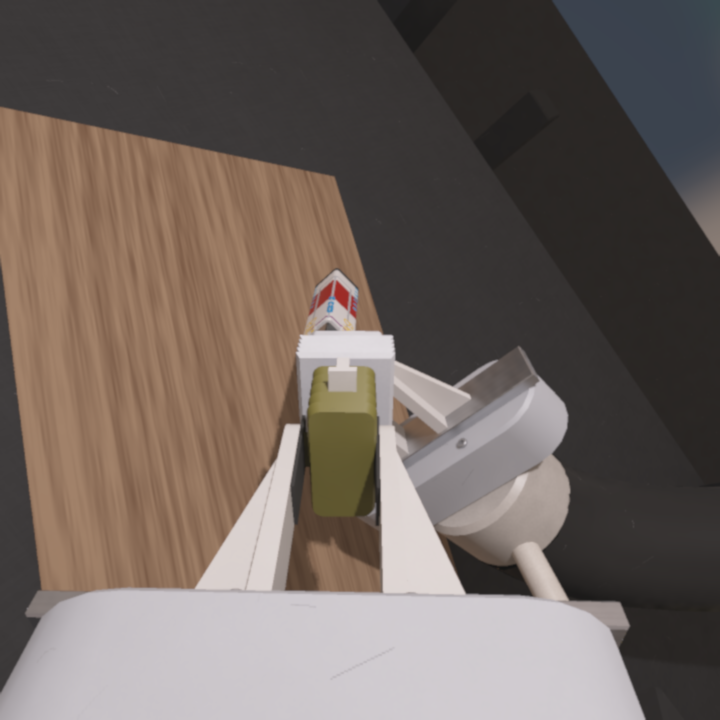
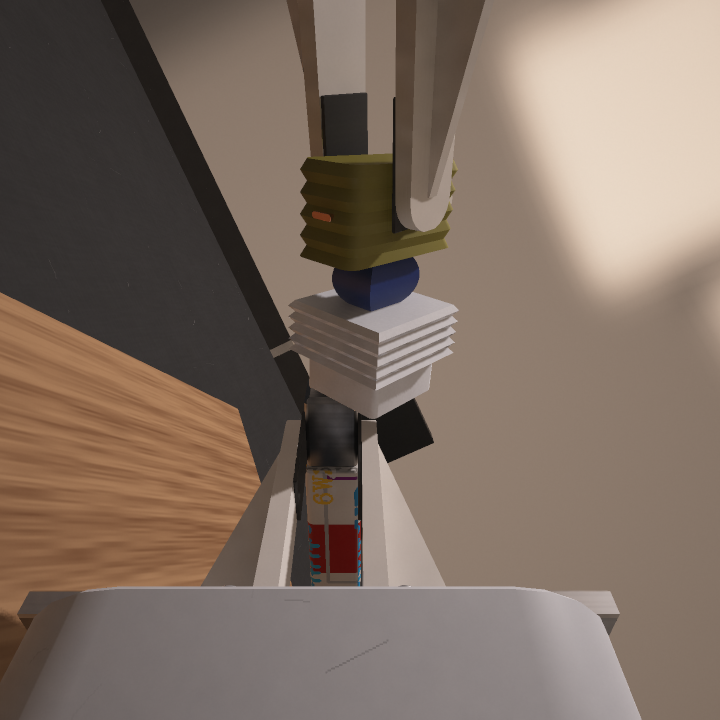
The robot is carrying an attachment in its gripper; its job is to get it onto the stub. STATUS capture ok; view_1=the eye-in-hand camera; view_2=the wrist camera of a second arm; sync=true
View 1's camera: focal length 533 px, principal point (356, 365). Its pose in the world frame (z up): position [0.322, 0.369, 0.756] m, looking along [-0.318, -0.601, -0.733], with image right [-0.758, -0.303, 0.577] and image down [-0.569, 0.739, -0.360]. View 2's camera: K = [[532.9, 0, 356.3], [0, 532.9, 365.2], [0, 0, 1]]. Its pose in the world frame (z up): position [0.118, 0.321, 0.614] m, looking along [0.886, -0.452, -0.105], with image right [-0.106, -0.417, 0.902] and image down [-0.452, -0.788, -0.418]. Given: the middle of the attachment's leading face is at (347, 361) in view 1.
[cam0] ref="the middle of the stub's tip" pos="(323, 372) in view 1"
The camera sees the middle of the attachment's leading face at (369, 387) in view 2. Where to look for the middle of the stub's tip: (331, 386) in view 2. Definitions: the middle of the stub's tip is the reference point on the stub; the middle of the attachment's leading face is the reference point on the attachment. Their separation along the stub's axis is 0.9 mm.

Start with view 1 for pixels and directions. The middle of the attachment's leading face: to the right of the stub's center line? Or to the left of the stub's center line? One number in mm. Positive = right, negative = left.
9.2
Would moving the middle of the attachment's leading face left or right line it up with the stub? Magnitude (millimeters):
Left, 9.2 mm
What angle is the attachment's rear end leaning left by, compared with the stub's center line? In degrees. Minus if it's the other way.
-1
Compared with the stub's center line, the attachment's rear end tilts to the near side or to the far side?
Near side
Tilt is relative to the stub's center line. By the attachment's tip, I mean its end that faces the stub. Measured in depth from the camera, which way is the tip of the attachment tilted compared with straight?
Away from the camera
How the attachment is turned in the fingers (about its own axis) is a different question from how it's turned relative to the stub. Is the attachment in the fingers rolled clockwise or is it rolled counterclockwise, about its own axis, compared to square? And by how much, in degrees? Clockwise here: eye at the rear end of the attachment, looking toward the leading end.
0 degrees
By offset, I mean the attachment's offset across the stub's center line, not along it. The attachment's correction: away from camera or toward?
Away from the camera.
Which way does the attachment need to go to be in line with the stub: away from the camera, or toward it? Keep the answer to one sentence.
It needs to go away from the camera.
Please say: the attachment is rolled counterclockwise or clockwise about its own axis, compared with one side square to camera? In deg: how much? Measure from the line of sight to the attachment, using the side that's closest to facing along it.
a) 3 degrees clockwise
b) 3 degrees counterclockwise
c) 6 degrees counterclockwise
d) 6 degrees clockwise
b
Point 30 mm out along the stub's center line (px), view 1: (316, 417)
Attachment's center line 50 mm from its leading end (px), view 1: (343, 436)
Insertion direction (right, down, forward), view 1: [0.03, -0.52, 0.85]
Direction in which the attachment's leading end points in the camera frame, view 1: [0.01, -0.48, 0.88]
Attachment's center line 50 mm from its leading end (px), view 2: (380, 220)
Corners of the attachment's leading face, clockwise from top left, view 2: (306, 385), (366, 360), (431, 389), (372, 421)
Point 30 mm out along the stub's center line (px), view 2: (329, 293)
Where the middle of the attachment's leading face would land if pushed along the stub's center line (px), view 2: (369, 390)
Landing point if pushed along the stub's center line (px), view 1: (347, 360)
